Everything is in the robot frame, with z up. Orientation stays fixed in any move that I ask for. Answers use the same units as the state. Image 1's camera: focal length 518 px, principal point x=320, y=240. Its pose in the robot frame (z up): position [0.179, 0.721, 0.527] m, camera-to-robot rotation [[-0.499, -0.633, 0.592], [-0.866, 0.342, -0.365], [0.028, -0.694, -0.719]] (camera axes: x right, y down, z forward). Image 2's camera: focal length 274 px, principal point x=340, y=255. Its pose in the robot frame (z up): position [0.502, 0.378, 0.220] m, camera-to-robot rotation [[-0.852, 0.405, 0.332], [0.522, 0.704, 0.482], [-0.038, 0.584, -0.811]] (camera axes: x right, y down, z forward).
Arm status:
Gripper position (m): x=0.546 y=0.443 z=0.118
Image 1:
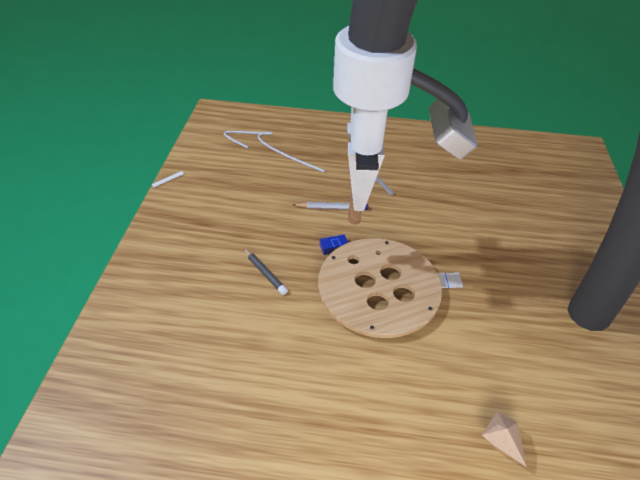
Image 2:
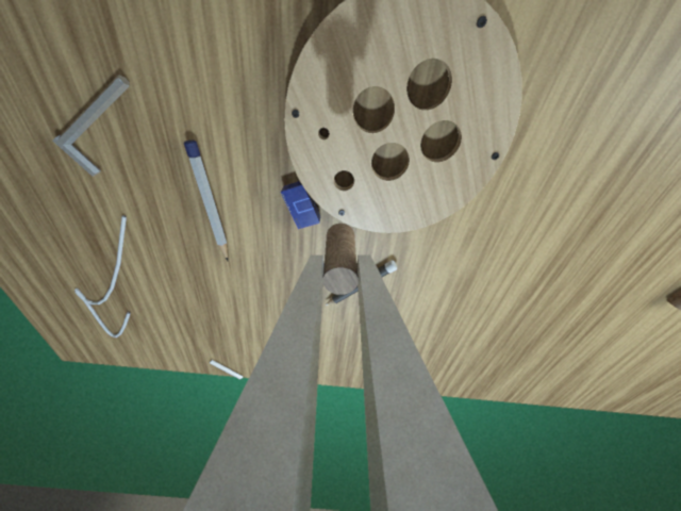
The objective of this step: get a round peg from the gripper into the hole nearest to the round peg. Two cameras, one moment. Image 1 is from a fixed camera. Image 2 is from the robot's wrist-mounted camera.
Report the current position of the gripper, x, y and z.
x=0.546 y=0.443 z=0.118
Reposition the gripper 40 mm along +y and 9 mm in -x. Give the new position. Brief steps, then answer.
Now at x=0.546 y=0.443 z=0.118
Move by x=-0.009 y=0.040 z=0.000
x: 0.546 - 0.009 = 0.537
y: 0.443 + 0.040 = 0.483
z: 0.118 + 0.000 = 0.118
So: x=0.537 y=0.483 z=0.118
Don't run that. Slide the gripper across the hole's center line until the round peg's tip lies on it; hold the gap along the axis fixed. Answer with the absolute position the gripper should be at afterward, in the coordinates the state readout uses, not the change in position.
x=0.544 y=0.439 z=0.118
